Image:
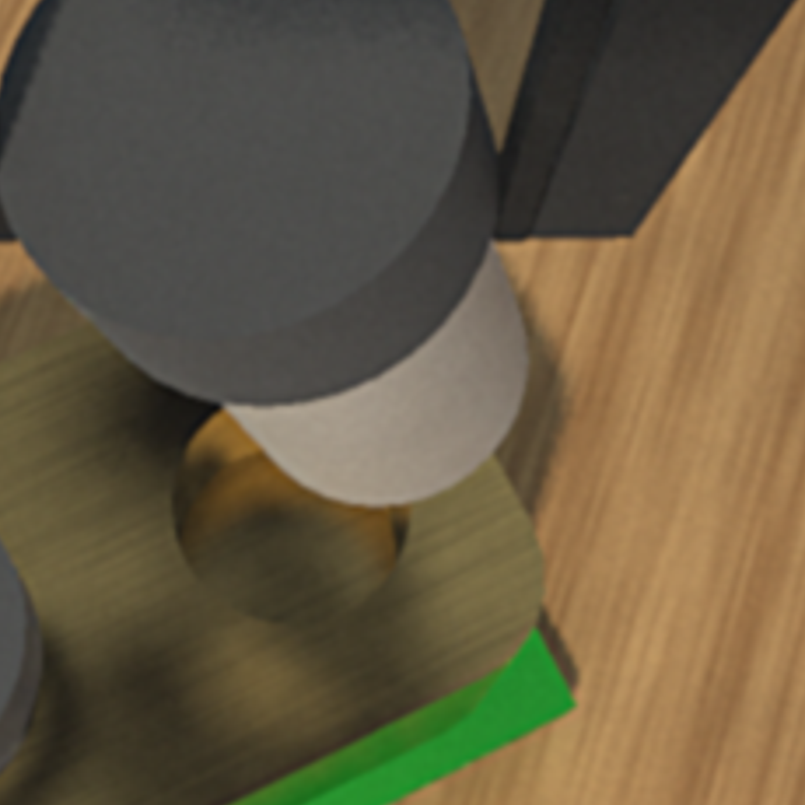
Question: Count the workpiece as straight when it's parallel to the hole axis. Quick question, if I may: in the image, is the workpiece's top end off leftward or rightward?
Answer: It is off 14° leftward.
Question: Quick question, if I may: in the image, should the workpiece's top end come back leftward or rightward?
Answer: It should come back 14° rightward.
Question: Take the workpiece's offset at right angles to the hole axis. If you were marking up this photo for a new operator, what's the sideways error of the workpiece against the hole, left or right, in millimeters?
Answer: Right, 6.9 mm
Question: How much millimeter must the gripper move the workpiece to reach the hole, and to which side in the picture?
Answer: 6.9 mm to the left
